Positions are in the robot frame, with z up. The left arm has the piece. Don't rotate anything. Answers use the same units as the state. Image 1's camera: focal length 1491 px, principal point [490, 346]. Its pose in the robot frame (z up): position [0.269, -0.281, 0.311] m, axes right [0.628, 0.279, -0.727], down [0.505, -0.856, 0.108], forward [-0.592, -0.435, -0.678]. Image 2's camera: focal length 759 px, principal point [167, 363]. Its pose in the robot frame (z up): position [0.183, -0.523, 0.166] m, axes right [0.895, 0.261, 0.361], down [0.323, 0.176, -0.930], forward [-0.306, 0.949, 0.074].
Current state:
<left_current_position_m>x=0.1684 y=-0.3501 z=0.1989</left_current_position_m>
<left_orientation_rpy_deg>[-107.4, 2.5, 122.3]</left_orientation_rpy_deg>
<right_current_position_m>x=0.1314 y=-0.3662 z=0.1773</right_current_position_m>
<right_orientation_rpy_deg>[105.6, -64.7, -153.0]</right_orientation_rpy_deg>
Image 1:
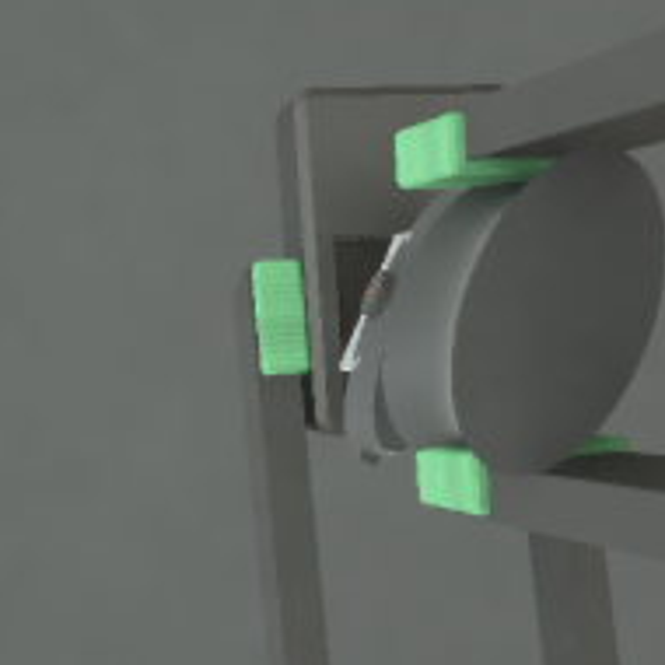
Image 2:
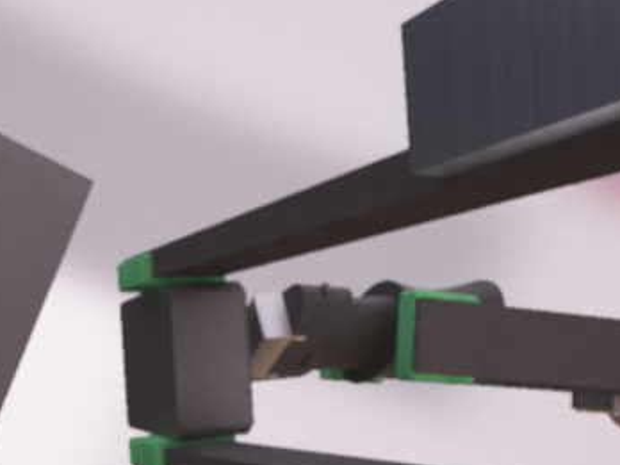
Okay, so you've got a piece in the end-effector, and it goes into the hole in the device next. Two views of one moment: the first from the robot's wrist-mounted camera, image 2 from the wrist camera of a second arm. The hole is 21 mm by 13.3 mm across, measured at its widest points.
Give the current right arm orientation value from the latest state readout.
[105.6, -64.7, -153.0]

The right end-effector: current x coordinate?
0.1314
